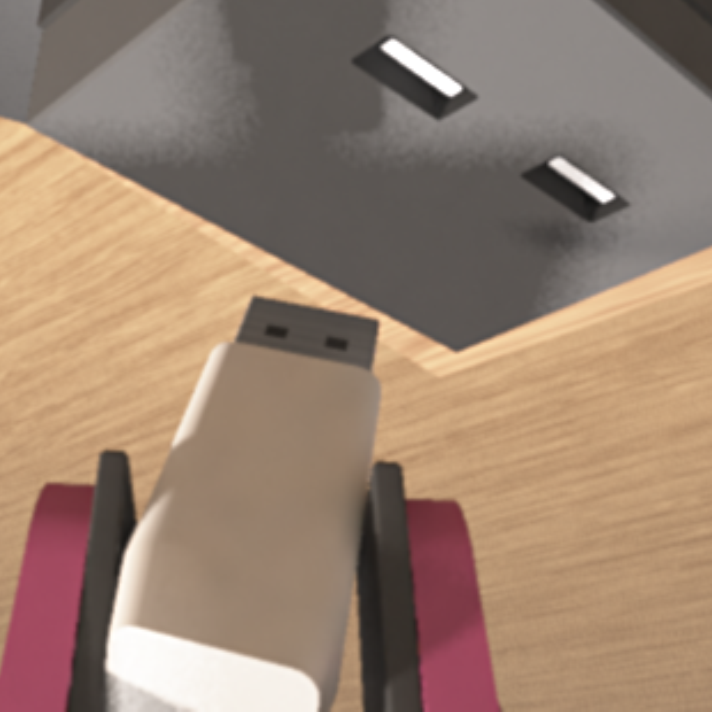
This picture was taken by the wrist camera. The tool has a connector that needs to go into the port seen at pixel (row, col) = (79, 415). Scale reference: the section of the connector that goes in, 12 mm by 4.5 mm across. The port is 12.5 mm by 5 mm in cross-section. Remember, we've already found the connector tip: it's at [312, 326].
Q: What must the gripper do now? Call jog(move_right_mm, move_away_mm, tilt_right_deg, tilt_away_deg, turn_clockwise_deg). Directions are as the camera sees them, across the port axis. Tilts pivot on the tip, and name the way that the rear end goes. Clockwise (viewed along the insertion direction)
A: jog(11.1, -15.1, 7, 32, 41)

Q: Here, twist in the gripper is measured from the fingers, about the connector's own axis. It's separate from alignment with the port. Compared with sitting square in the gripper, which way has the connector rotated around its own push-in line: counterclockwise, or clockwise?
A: It has rotated clockwise, by 4 degrees.

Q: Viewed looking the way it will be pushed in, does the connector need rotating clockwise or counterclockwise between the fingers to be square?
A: counterclockwise

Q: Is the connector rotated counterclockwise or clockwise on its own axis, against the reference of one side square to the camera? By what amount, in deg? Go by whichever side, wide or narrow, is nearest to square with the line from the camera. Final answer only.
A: Counterclockwise, 8°

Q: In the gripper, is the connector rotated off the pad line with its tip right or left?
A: Right
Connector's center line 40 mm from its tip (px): [216, 675]
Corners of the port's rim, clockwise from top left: [348, 61], [390, 33], [480, 97], [438, 121]
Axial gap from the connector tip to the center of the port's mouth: 16 mm
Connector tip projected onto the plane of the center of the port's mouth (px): [307, 183]
